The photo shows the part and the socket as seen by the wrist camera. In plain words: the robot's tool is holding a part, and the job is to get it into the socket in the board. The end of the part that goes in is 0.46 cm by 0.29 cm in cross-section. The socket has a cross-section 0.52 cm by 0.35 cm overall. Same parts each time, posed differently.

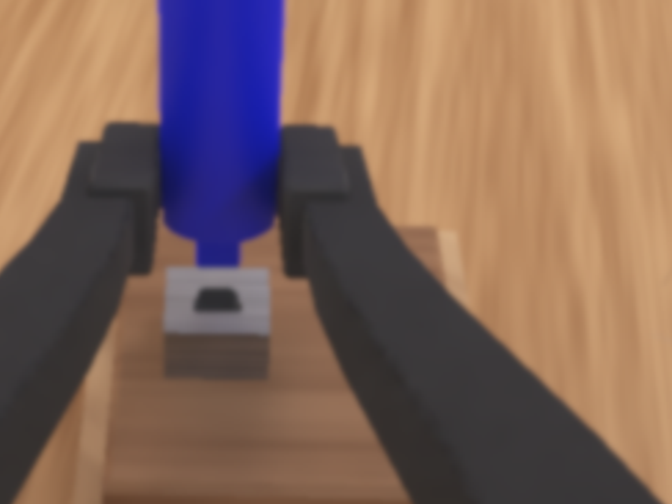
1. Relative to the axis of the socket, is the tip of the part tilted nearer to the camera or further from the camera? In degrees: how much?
0.0 deg
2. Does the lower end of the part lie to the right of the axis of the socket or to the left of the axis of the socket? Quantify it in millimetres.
0.0 mm
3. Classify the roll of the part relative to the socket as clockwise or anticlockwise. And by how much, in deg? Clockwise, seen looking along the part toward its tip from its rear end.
0.0 deg
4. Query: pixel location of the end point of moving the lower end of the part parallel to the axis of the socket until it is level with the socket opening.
[217, 299]
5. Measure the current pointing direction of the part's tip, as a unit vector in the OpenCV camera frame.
[0.00, 0.86, 0.52]

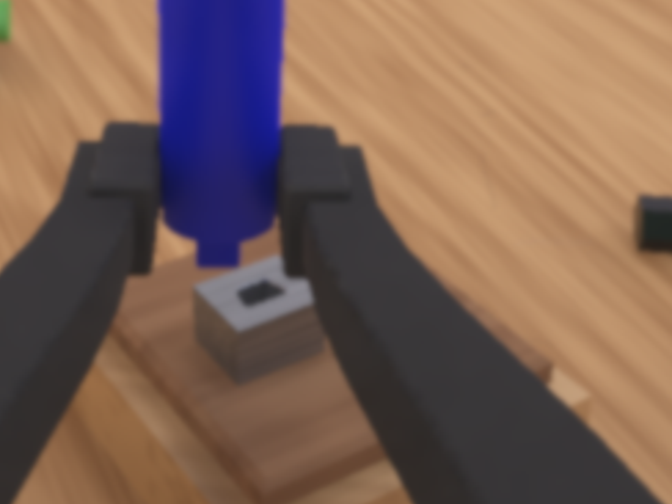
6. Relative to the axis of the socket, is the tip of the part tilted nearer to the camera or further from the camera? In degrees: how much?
Further, 10.2 deg
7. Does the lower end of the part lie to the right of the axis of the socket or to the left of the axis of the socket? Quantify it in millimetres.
Left, 4.3 mm
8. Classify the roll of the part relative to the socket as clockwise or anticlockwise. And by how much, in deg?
Clockwise, 31.7 deg
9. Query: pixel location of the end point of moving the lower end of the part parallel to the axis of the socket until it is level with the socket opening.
[218, 314]
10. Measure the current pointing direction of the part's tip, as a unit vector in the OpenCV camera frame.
[0.00, 0.86, 0.52]

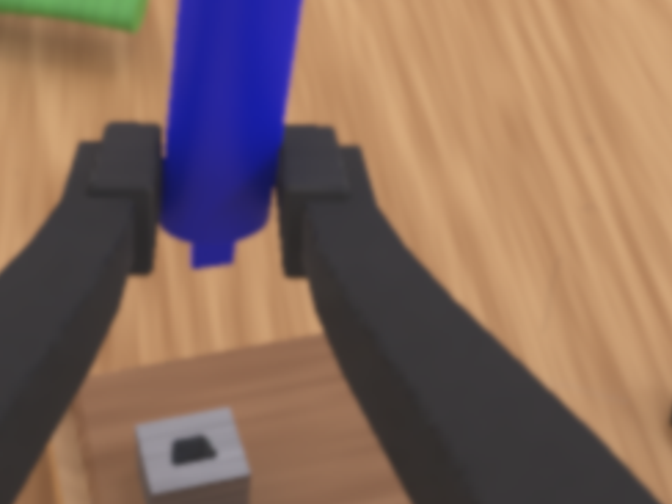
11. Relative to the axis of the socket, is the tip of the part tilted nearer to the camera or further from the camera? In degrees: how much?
Further, 1.2 deg
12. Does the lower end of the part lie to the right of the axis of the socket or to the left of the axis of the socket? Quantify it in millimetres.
Right, 1.8 mm
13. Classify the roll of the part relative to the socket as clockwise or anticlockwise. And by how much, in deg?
Anticlockwise, 1.9 deg
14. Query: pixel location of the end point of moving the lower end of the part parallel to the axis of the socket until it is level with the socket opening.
[207, 430]
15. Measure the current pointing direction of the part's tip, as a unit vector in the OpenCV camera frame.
[-0.09, 0.85, 0.53]

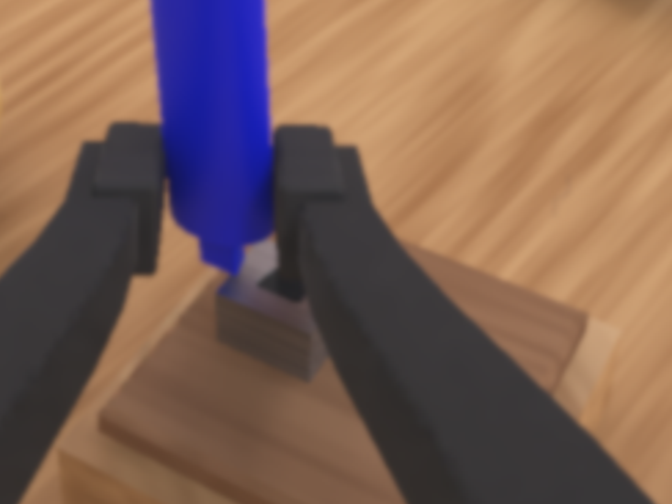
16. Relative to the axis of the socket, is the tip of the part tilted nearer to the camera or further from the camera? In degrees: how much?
Nearer, 1.7 deg
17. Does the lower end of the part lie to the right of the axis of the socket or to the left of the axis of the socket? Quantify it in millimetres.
Left, 6.2 mm
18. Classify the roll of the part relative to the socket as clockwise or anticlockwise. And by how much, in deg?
Clockwise, 0.8 deg
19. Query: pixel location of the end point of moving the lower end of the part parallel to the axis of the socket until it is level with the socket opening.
[224, 267]
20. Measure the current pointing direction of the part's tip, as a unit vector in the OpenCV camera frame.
[0.06, 0.88, 0.48]

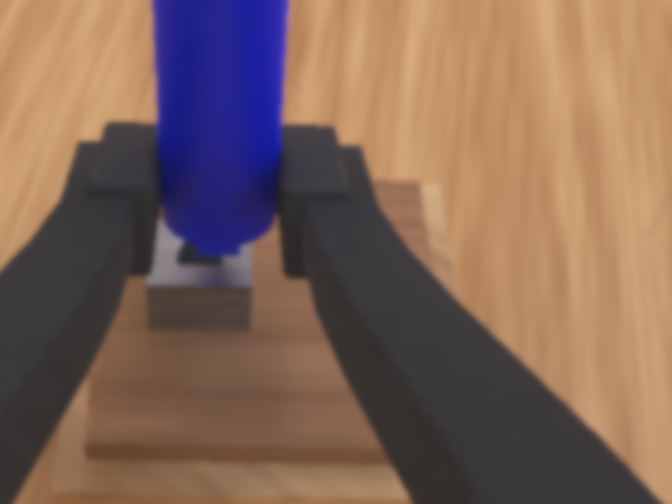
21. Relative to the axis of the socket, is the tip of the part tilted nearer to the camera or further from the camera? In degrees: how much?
Further, 13.3 deg
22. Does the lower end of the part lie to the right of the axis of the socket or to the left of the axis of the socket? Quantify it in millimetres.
Right, 2.0 mm
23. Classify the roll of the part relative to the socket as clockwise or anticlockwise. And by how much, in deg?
0.0 deg
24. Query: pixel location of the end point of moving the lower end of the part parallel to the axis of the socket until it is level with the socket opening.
[218, 258]
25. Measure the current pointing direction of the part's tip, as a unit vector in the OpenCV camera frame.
[0.00, 0.69, 0.72]

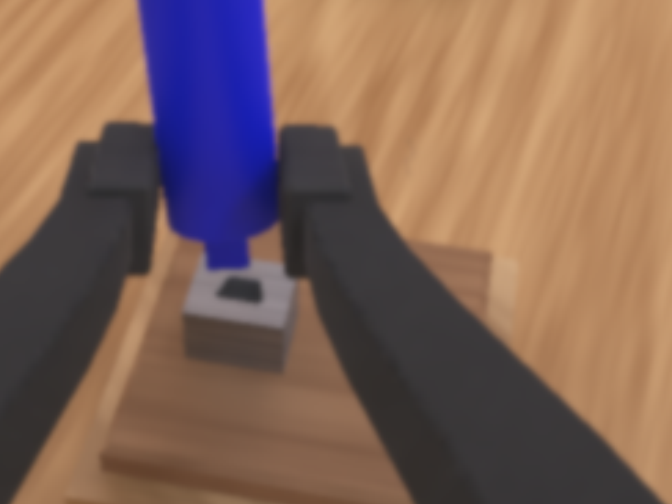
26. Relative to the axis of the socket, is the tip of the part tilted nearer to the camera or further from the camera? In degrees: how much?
Nearer, 1.8 deg
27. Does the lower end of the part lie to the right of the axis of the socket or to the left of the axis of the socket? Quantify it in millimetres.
Left, 1.3 mm
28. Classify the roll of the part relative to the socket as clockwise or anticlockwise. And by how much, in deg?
Anticlockwise, 12.7 deg
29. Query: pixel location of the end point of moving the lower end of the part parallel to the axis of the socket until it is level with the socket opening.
[230, 321]
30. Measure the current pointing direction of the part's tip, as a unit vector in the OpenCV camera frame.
[0.09, 0.88, 0.47]

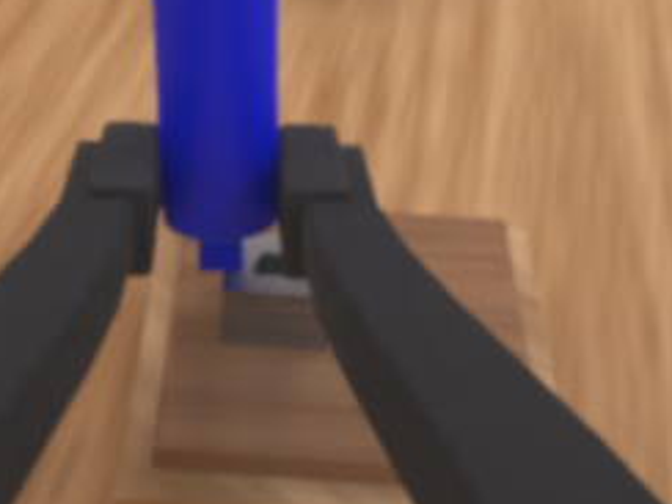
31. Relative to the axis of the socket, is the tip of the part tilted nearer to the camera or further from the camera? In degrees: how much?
Further, 0.6 deg
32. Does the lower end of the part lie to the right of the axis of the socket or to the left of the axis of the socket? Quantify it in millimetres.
Left, 5.9 mm
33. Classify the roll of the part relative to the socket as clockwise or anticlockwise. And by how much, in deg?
Anticlockwise, 2.8 deg
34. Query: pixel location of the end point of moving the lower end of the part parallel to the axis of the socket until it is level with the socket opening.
[221, 264]
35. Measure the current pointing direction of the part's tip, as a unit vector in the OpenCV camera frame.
[0.02, 0.90, 0.44]

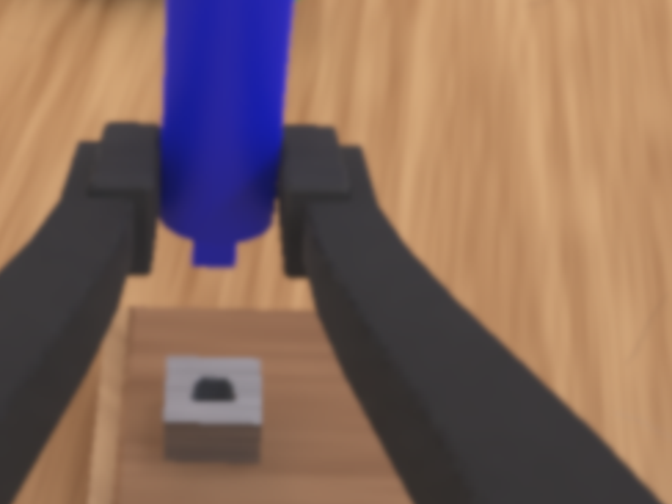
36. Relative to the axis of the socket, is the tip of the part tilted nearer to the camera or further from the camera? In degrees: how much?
Further, 0.3 deg
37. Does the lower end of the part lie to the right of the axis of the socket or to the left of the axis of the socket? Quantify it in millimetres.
Left, 0.3 mm
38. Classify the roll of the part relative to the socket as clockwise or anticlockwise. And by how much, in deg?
Anticlockwise, 0.1 deg
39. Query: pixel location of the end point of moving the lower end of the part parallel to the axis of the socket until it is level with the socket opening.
[209, 420]
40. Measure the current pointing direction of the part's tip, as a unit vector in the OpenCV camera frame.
[-0.04, 0.85, 0.52]
